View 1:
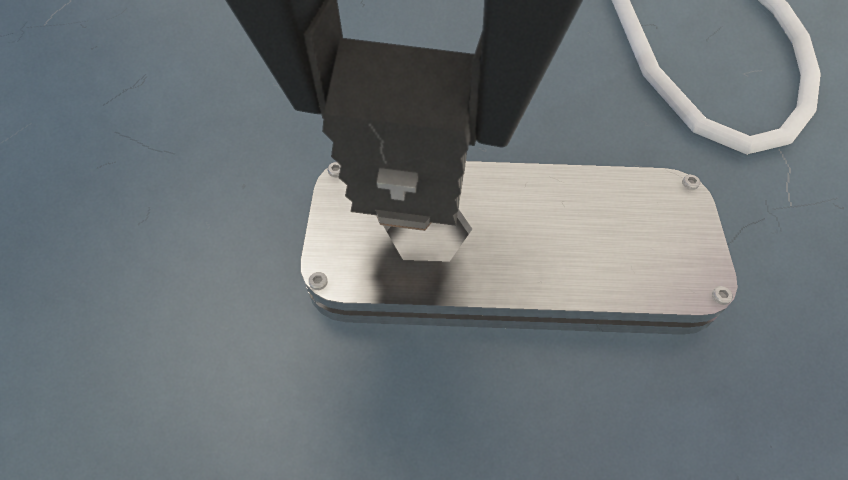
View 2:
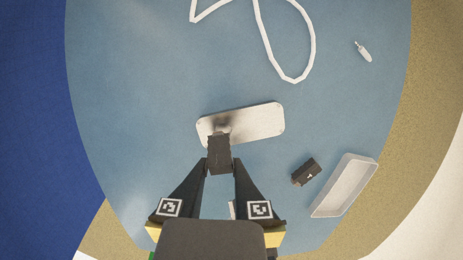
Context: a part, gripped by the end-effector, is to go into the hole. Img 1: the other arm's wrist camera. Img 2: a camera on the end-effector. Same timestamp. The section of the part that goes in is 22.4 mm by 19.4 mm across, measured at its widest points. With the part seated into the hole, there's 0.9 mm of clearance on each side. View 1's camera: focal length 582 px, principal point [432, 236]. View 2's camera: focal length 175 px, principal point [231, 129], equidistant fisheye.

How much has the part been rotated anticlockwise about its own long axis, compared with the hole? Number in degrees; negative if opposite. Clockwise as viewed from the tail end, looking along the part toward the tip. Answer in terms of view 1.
-6

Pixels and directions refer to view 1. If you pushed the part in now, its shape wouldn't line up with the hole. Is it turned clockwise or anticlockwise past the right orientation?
It's turned clockwise past it.

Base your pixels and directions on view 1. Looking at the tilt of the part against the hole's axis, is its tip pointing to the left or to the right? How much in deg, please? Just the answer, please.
0°

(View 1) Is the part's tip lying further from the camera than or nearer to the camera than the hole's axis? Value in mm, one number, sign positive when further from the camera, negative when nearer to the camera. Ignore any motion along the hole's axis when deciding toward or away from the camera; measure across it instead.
1

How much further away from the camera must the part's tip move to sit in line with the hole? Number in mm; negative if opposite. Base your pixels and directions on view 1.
-1

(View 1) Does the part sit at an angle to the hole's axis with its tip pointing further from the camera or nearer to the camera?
further

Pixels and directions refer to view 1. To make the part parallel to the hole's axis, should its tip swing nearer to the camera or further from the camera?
nearer
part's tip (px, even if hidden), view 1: [408, 198]
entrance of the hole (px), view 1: [427, 227]
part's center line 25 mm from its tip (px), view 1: [405, 156]
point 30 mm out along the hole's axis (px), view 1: [429, 154]
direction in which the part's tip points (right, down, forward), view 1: [-0.01, 0.31, 0.95]
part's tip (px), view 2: [218, 135]
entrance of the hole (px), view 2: [223, 131]
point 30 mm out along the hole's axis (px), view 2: [222, 142]
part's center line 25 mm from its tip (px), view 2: [219, 150]
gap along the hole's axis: 11 mm
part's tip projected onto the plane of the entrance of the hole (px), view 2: [219, 131]
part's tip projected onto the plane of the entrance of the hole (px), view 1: [409, 223]
